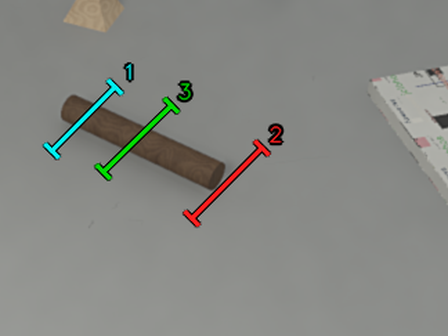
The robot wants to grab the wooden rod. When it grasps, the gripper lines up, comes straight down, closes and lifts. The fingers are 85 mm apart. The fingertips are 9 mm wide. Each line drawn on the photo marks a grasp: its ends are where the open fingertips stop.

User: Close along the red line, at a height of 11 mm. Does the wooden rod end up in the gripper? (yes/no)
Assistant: no
